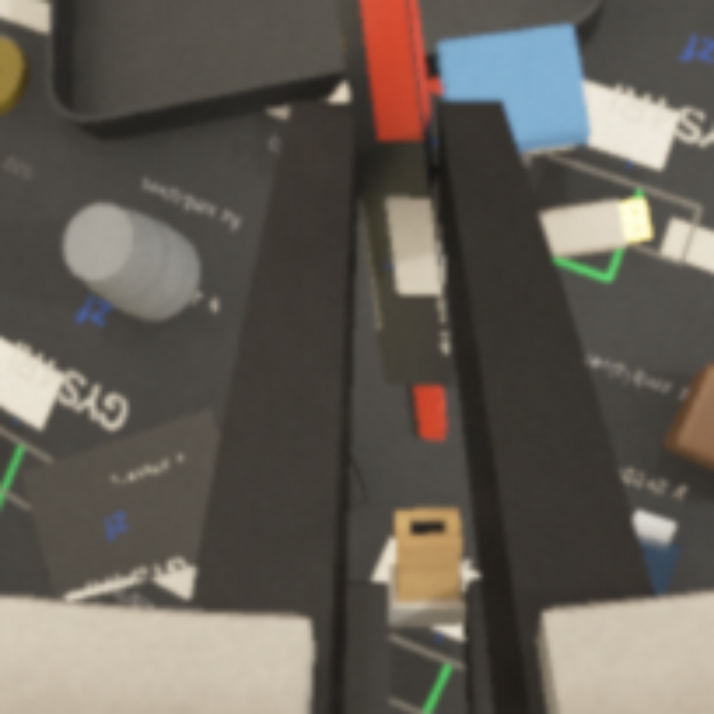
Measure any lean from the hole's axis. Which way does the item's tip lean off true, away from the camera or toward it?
Away
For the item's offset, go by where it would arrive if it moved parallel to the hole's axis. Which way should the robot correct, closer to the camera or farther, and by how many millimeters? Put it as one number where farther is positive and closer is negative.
-7.0 mm
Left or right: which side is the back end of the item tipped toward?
Left
